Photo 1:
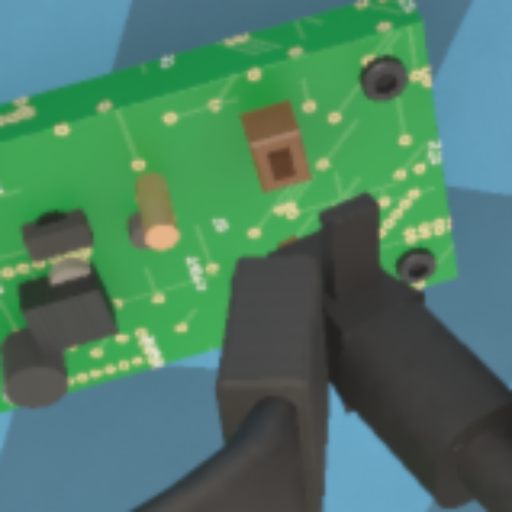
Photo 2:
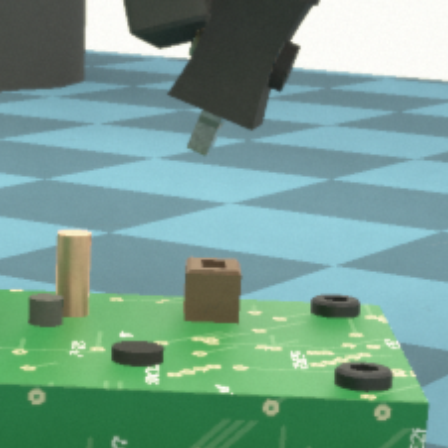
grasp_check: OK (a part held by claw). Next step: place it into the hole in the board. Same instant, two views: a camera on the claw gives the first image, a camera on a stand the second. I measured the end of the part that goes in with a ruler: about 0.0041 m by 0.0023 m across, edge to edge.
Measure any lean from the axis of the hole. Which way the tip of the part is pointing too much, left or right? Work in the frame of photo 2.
It points too much to the left.
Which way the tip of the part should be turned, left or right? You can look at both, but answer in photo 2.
It should be turned to the right.
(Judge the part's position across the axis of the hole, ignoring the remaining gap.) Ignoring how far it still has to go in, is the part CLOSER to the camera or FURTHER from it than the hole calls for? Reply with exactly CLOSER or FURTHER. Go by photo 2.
CLOSER
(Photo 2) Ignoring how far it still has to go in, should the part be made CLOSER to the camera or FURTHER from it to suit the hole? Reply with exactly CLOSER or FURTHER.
FURTHER
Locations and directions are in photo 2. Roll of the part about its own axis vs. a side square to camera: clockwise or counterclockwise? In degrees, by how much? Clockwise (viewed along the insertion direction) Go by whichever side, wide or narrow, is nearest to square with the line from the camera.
5 degrees clockwise
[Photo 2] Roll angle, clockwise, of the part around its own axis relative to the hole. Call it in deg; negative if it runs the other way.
+9
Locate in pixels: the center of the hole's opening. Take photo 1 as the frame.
[281, 164]
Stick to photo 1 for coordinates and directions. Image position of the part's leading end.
[287, 252]
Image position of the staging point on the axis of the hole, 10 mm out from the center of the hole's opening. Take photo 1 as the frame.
[301, 224]
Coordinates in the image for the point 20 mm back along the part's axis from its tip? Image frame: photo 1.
[395, 365]
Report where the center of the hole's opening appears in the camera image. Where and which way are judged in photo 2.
[213, 263]
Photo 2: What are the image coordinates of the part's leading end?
[198, 150]
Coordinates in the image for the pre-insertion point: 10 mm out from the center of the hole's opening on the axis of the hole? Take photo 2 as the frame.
[219, 171]
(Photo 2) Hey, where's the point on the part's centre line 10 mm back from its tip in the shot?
[236, 61]
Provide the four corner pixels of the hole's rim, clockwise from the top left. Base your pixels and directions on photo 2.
[201, 259], [224, 260], [226, 268], [202, 267]
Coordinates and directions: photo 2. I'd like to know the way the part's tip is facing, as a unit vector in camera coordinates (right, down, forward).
[-0.37, 0.88, 0.31]
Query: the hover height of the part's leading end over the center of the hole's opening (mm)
12.3
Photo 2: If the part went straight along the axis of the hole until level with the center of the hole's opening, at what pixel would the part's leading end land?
[192, 265]
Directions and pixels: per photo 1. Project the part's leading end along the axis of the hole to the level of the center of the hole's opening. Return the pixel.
[264, 177]
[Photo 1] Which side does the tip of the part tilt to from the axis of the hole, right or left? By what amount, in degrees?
20 degrees left
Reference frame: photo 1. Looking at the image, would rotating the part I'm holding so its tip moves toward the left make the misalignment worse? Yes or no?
Yes
